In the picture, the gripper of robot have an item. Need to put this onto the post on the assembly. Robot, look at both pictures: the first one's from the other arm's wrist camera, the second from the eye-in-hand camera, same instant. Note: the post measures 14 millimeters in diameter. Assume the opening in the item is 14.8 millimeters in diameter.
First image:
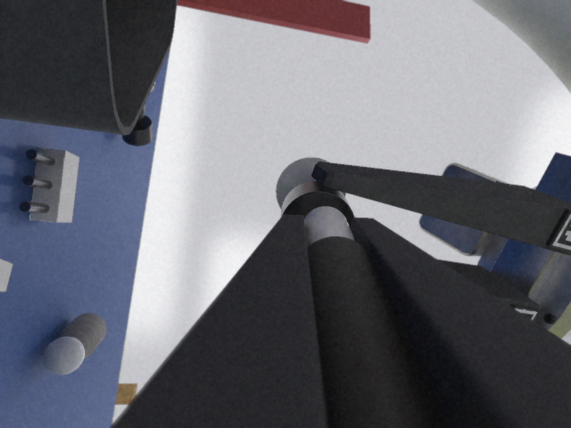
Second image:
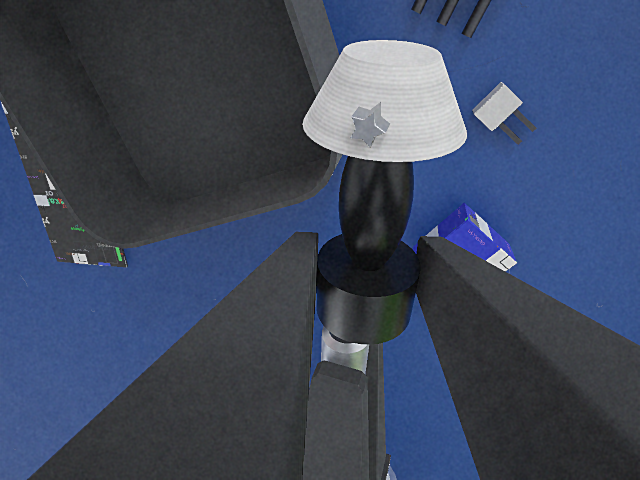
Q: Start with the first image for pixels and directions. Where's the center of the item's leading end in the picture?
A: (317, 228)
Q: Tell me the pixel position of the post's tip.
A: (324, 226)
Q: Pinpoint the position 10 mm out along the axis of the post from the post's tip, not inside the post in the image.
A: (322, 216)
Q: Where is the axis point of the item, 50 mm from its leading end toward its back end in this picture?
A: (311, 193)
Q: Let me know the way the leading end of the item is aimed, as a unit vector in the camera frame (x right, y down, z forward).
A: [-0.01, 0.30, -0.95]
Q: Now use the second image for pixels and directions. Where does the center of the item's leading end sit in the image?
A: (363, 308)
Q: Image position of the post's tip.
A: (346, 329)
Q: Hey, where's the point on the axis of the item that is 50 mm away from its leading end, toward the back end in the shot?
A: (382, 134)
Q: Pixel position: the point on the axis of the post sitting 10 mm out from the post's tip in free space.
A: (348, 304)
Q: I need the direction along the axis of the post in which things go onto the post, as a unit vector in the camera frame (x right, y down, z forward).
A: [-0.02, 0.79, 0.62]
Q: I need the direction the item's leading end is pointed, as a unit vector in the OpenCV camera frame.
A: [-0.02, 0.79, 0.61]
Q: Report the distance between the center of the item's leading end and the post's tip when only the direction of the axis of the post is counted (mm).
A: 9 mm
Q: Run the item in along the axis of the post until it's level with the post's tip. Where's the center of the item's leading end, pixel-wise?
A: (360, 329)
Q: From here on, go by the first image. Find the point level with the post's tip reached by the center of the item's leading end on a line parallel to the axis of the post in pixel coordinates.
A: (319, 237)
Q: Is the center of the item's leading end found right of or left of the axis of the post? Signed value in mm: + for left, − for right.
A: 2
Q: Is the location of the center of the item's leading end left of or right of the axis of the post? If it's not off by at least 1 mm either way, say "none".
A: left
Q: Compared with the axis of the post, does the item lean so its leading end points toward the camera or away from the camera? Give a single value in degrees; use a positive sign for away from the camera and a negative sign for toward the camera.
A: 0.3
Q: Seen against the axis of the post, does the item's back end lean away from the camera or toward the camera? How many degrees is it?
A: toward, 0.3°
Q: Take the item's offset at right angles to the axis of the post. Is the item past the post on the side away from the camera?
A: Yes
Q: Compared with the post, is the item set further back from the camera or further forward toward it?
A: Further back
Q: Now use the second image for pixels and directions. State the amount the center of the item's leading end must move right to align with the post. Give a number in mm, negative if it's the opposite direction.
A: -4
